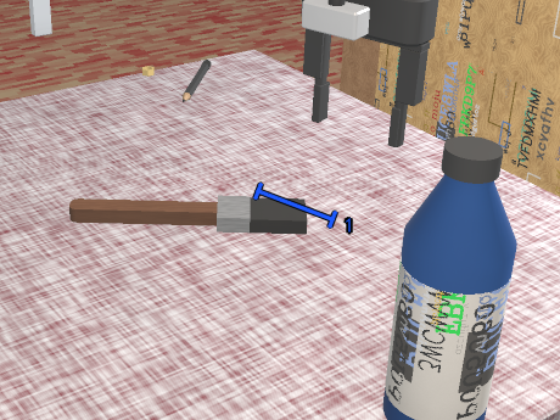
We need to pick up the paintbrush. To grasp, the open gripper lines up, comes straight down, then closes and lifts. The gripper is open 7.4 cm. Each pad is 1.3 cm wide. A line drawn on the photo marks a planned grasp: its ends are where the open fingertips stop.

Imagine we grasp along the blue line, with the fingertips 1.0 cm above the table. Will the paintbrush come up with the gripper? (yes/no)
no
